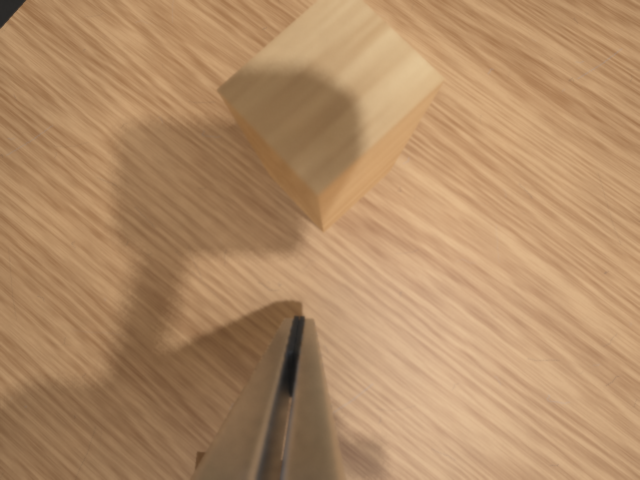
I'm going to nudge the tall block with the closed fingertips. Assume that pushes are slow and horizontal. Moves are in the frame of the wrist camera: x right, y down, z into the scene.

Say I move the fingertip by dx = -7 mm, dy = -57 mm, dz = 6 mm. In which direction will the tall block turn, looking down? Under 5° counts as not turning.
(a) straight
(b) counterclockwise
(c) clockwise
c

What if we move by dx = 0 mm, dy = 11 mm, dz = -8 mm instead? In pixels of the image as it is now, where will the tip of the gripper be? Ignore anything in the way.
(298, 378)

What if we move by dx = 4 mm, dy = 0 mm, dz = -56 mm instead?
(300, 436)

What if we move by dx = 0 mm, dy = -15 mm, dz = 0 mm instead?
(300, 293)

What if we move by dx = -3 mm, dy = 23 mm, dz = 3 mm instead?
(291, 398)
